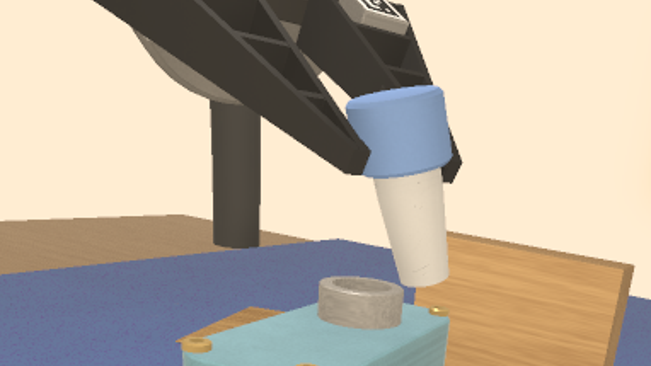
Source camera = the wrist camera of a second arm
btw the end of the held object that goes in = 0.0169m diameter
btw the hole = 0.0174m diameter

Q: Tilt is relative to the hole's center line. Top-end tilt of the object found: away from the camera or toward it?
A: The top end is tilted 9.8° toward the camera.
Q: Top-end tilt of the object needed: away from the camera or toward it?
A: The top end needs tilting 9.8° away from the camera.
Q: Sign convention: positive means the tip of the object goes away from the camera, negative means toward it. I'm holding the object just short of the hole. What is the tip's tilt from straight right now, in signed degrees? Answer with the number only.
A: 9.8
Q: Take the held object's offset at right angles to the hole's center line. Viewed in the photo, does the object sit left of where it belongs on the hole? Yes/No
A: No
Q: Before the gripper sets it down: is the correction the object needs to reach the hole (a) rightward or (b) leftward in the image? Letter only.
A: b
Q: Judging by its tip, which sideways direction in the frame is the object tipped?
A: Right
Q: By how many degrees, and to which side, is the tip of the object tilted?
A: 15.7° to the right
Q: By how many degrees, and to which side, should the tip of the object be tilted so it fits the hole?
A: 15.7° to the left
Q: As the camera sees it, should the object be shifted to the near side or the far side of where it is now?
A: the far side
